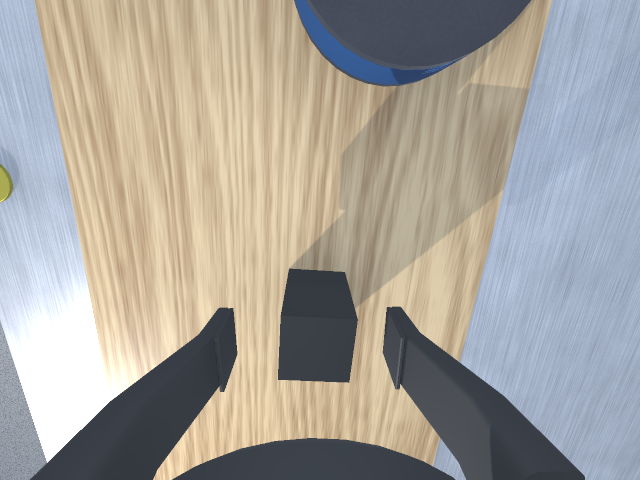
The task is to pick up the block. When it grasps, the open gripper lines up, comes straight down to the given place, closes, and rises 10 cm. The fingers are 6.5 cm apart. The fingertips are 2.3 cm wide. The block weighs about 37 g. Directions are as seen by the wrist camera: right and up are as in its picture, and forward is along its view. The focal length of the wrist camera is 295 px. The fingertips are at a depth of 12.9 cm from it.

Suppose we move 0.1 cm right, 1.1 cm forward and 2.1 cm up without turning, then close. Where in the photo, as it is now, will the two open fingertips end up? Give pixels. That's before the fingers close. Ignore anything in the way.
[243, 279] and [380, 279]

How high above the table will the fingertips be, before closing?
1.7 cm

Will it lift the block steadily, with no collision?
Yes.

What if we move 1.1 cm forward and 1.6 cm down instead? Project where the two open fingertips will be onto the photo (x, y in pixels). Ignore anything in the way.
[242, 358] and [379, 356]

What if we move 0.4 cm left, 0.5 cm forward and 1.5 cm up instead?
[230, 293] and [373, 293]
